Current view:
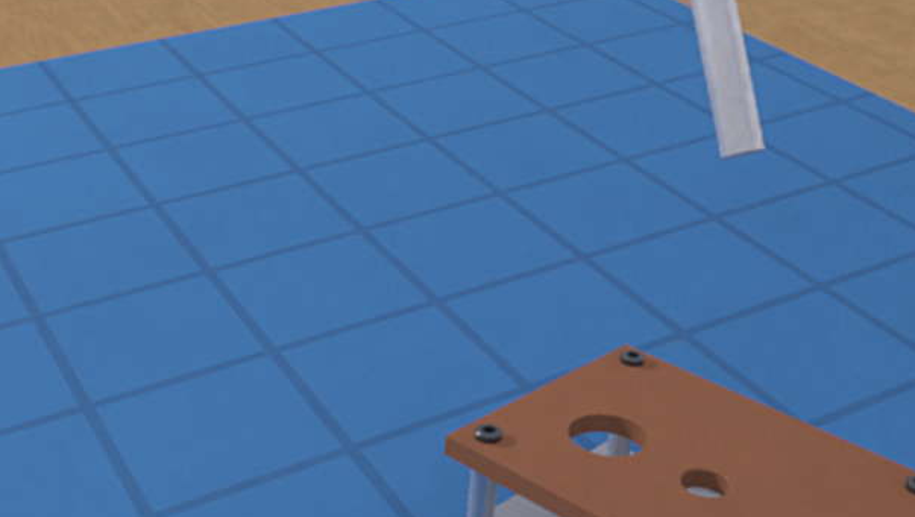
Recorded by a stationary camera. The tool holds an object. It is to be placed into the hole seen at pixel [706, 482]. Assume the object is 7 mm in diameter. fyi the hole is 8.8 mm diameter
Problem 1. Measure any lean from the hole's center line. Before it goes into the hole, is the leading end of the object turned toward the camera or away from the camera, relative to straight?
toward

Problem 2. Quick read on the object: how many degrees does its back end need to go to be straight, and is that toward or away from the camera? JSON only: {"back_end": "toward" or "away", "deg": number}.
{"back_end": "toward", "deg": 23}

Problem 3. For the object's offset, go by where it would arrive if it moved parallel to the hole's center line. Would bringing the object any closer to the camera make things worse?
No

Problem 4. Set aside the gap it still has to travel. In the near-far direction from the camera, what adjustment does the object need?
Move it nearer the camera.

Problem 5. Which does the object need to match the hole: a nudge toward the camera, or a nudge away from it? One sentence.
It needs a nudge toward the camera.

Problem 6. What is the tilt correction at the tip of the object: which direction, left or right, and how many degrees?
Left, 21°

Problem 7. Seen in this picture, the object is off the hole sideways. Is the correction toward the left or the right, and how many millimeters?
Toward the right, 3.9 mm

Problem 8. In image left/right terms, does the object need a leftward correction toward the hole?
No
